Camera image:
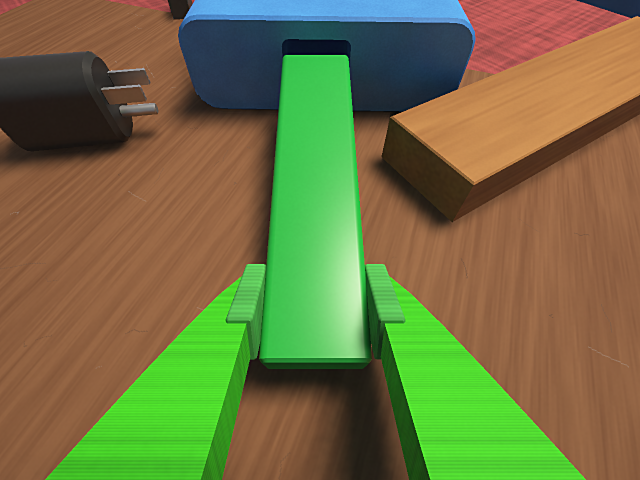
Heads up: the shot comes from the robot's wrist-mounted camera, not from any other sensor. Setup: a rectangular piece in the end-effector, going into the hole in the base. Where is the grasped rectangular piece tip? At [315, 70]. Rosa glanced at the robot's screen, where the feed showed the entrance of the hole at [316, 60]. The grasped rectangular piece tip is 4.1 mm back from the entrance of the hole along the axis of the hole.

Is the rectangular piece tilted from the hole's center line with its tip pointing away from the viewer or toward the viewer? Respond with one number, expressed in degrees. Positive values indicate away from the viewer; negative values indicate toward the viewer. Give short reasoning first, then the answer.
If it were straight, the rectangular piece would be seen about 28° from end-on
It's seen about 34° from end-on
Its rear end leans 34 - 28 = 6° away from the viewer, so its tip points toward the viewer
So: -6
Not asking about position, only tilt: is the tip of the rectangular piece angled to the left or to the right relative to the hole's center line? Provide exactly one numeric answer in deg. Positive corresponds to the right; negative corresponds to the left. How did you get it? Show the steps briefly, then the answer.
Tip at [315, 70]
50 mm back along its center line: [315, 159]
If it were straight, that would be at [311, 147]
The difference has a component of 4.6 px to the right
At about 2.86 px/mm, that's 4.6 / 2.86 = 1.6 mm
Its rear end leans asin(1.6 / 50) = 2° that way, so its tip points to the left
So: -2
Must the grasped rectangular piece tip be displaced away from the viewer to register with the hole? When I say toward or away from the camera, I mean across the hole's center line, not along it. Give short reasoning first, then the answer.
Tip at [315, 70], hole at [316, 60]
Gap along the axis ≈ 4.1 mm
Pushed straight in, it lands at [315, 65]
Its miss has a component of 5.6 px away from the viewer
Scale that way ≈ 2.36 px/mm
Offset = 5.6 / 2.36 = 2.4 mm
So: no
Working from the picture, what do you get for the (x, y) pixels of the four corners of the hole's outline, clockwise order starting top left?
[281, 38], [351, 40], [348, 79], [284, 78]
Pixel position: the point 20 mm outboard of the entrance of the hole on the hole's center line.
[314, 85]
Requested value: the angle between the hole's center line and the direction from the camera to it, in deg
26
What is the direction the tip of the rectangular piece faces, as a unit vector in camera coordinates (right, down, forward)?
[0.00, -0.88, 0.47]
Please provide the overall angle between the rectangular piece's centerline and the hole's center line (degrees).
6
